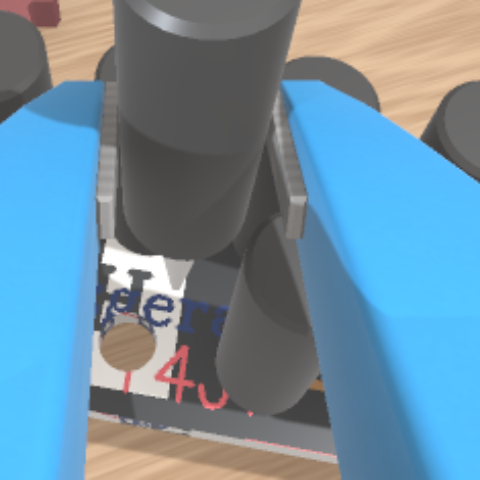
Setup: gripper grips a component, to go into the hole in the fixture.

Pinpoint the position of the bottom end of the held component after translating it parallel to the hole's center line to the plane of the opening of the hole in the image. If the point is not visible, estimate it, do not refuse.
(173,308)
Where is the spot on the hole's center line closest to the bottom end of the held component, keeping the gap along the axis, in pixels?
(126,319)
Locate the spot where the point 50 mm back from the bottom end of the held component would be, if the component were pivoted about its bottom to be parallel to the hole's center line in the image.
(187,168)
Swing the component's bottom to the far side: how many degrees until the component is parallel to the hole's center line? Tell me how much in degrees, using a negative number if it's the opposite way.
0
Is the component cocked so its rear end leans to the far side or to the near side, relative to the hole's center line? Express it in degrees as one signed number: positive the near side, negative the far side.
0
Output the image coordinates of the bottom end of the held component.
(176,285)
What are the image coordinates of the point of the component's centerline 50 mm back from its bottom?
(188,166)
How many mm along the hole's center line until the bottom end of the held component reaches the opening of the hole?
Can't tell exactly from nearly end-on: probably 6 to 24 mm. A side view would help.
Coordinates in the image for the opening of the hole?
(127,341)
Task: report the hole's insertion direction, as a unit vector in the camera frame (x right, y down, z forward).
[0.00, 0.55, 0.84]
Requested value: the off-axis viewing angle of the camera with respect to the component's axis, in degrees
19°
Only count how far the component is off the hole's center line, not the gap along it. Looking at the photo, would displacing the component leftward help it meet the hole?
Yes
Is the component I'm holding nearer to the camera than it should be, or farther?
It's farther than it should be.
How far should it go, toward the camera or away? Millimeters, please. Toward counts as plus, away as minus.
+6.7 mm
